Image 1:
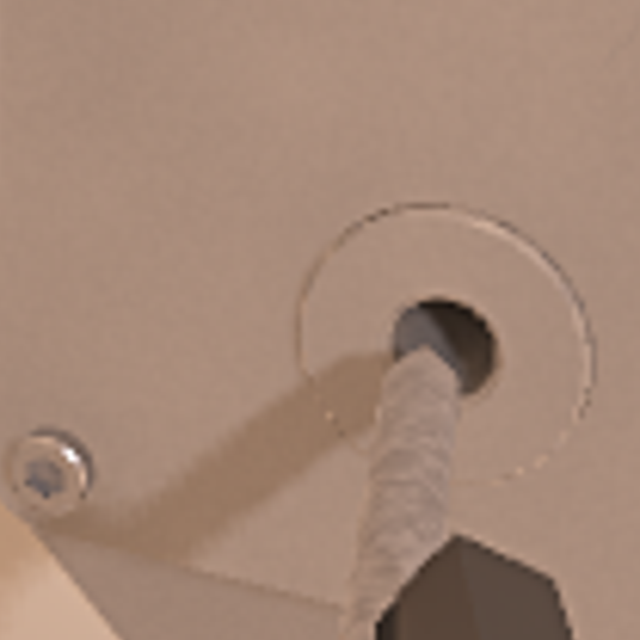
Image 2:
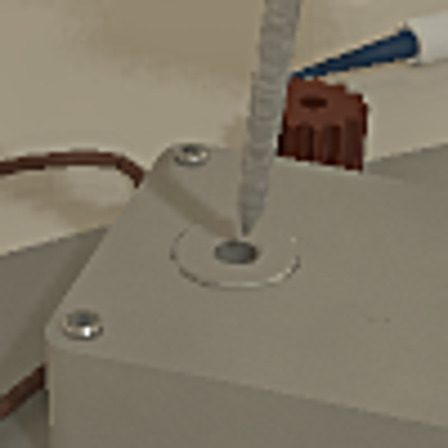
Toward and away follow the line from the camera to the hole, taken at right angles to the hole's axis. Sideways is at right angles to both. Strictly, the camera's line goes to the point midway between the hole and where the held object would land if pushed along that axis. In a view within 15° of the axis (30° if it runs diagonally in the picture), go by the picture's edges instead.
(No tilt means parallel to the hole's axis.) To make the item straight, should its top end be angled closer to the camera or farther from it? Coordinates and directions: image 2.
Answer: It should be angled farther from the camera.
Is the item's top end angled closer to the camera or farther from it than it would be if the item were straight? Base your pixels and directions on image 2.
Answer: It's angled closer to the camera.
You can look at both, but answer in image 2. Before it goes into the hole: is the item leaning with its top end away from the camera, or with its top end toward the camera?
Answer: toward
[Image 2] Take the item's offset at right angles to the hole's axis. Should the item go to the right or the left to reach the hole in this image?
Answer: The left
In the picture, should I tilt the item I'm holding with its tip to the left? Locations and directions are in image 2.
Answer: No
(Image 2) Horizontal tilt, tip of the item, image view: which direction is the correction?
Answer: Right
